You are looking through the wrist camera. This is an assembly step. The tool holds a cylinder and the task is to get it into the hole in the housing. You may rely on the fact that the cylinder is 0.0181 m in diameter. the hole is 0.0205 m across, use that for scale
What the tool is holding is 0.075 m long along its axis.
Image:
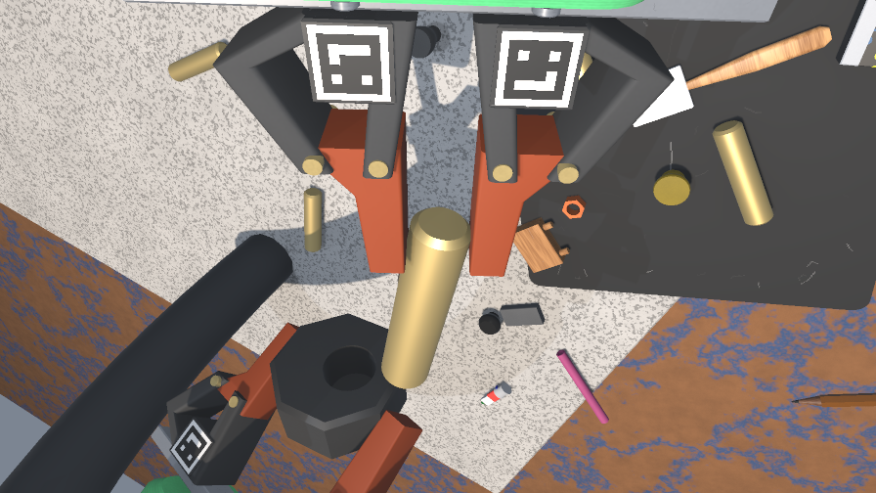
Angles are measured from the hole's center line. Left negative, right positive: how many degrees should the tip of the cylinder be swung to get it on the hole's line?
9°
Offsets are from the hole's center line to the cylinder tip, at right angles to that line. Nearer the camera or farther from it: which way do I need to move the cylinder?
Farther from it.
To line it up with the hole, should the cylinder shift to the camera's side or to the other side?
the other side
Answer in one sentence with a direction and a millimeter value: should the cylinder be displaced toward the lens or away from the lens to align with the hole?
It should be displaced 5 mm away from the lens.
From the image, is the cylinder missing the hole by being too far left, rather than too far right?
No
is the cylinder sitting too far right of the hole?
yes
